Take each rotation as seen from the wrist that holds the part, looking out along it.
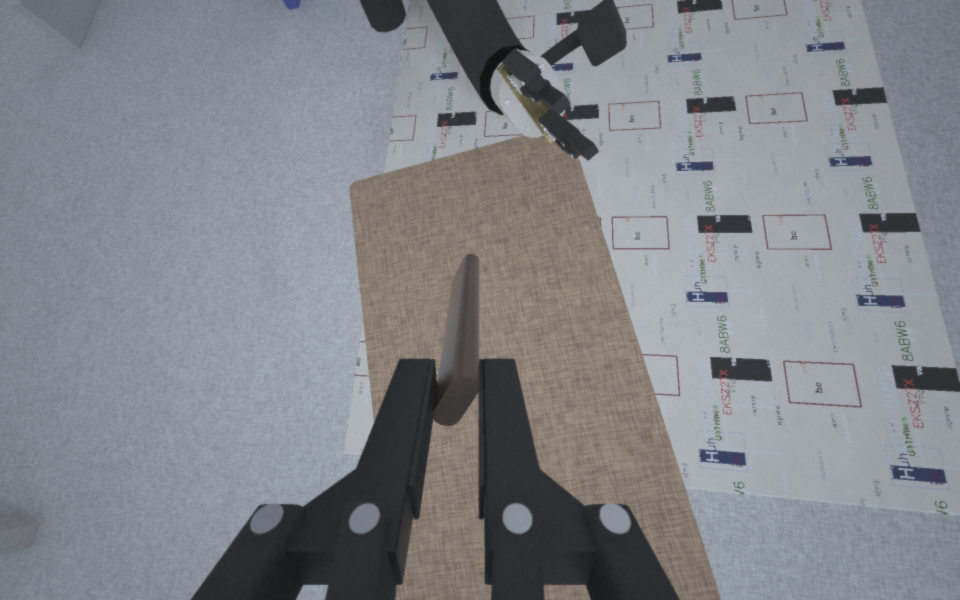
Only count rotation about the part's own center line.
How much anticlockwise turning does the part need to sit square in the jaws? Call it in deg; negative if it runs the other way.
+26
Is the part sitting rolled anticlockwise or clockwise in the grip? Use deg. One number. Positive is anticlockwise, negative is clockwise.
-26
